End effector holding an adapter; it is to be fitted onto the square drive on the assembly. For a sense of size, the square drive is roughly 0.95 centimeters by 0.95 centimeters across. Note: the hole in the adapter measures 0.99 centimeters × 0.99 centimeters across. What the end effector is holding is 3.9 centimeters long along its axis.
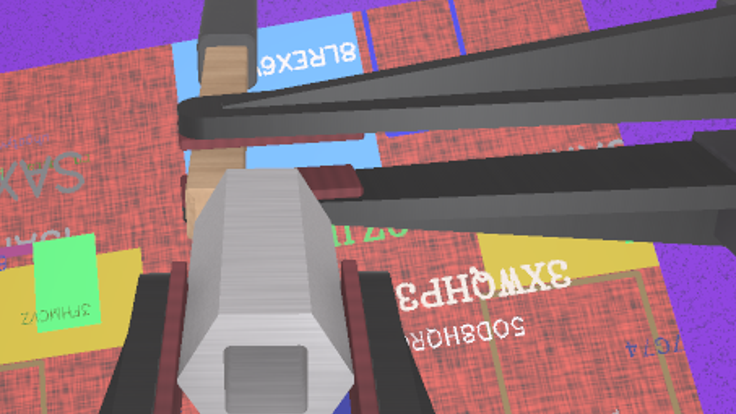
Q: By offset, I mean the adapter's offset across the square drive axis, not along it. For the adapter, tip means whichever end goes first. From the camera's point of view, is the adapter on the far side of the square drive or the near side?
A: The near side

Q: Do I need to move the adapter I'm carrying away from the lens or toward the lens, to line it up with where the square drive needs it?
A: I need to move it away from the lens.

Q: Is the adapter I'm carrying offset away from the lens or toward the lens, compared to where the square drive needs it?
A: It's offset toward the lens.

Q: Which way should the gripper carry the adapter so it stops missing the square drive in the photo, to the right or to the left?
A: It should carry it to the left.

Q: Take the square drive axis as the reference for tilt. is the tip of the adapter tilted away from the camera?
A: yes

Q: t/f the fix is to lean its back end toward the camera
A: false

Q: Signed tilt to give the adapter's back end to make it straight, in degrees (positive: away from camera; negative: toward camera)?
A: +2°
